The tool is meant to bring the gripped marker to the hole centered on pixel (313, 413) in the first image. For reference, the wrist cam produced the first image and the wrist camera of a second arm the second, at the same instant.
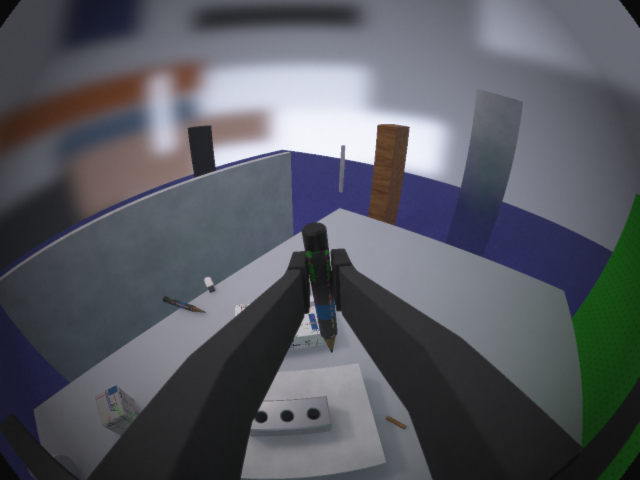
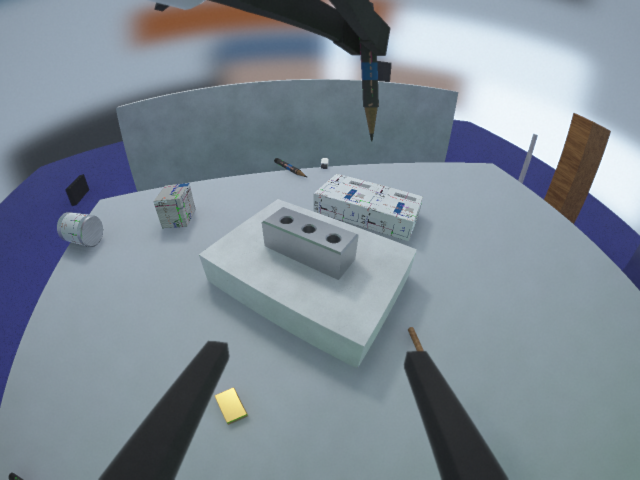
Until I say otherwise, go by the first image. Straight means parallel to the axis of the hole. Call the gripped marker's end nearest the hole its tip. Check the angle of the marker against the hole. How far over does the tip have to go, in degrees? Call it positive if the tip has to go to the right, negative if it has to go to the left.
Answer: -7°

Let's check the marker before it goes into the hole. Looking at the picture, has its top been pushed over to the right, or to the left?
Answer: Left

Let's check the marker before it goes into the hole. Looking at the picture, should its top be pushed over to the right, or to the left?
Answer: Right

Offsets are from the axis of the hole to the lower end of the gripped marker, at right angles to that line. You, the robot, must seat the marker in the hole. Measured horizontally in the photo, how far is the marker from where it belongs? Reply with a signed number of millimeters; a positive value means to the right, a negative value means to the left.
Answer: +11 mm

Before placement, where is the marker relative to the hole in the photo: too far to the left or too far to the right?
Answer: It's too far to the right.

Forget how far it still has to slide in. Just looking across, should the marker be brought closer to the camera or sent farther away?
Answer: closer

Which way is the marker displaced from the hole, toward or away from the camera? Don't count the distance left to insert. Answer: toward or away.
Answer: away
